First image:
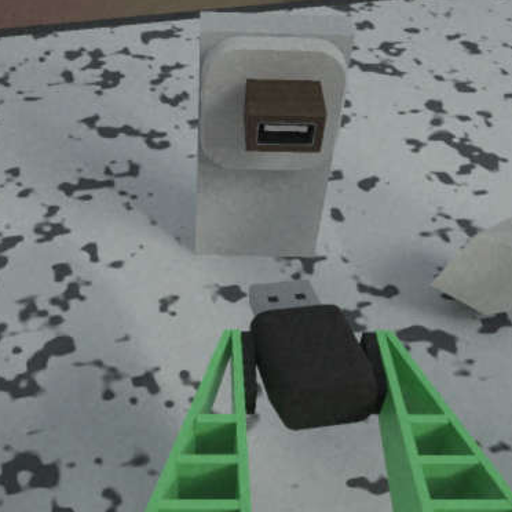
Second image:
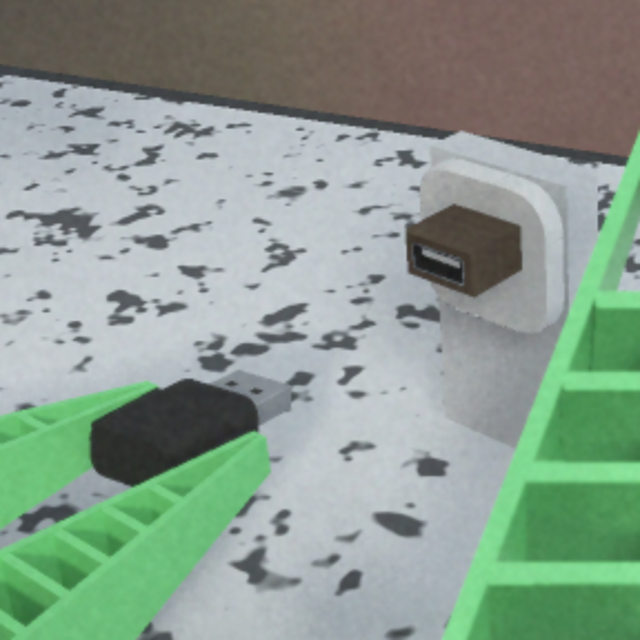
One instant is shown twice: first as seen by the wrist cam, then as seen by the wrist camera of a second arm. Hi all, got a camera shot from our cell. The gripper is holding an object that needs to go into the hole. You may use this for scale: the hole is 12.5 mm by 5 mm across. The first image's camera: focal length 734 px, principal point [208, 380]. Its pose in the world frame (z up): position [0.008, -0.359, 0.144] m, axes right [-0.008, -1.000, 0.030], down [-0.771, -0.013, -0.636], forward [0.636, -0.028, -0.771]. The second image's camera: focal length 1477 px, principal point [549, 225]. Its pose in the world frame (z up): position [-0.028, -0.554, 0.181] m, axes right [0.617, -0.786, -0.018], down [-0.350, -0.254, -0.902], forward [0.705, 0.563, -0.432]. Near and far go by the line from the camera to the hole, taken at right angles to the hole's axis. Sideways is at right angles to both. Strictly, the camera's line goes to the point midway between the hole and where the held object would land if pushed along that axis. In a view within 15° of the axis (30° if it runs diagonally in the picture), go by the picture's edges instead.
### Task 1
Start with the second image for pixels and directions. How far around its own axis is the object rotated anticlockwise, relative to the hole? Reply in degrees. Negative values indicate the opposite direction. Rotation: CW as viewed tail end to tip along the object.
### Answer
1

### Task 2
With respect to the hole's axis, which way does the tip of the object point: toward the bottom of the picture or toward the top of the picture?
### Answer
down

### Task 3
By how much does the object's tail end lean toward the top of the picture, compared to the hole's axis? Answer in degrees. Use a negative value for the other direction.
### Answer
2

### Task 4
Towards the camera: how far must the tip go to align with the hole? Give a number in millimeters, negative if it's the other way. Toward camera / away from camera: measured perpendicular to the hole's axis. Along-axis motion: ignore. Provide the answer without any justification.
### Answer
8.0

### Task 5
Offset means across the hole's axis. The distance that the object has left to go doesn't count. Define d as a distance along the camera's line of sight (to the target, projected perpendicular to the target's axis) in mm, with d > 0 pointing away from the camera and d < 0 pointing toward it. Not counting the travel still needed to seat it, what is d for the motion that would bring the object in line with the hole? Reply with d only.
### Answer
-8.0

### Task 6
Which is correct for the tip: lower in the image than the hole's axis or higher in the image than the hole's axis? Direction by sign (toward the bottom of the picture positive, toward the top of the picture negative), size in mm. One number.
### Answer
4.6

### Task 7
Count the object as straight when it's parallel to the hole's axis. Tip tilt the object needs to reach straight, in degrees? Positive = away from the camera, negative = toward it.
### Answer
-13°
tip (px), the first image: [278, 290]
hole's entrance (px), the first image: [285, 134]
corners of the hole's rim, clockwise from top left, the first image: [258, 123], [315, 124], [311, 144], [257, 143]
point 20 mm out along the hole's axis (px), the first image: [293, 188]
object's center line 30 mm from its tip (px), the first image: [323, 391]
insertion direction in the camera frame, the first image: [-0.01, -0.77, 0.64]
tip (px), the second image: [265, 388]
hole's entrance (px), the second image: [438, 263]
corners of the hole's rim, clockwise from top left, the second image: [413, 243], [462, 260], [463, 284], [414, 266]
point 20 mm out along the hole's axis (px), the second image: [364, 304]
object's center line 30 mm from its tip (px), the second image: [144, 451]
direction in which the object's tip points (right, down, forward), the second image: [0.47, -0.24, 0.85]
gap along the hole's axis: 41.8 mm
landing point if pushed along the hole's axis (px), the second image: [426, 297]
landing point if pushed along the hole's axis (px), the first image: [266, 166]
